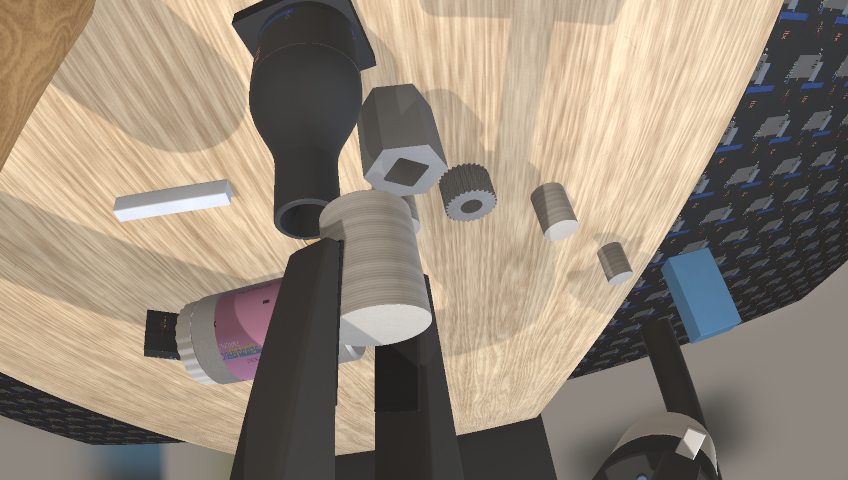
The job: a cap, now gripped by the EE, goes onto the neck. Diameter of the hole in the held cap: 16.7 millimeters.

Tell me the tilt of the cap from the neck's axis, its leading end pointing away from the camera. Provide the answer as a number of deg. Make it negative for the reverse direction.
0
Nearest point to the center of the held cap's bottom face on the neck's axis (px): (308, 235)
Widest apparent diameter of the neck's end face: 69 px
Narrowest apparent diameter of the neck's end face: 41 px
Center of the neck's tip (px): (308, 221)
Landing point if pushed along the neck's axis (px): (363, 204)
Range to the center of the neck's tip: 10.9 cm
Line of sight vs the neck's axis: 54°
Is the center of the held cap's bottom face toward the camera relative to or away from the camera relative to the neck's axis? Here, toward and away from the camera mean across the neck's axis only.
Toward
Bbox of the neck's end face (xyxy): [273, 199, 342, 240]
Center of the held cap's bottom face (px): (365, 218)
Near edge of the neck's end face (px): (304, 199)
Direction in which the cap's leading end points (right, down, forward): [-0.18, -0.83, 0.53]
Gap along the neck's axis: 3.9 mm
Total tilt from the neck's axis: 0°
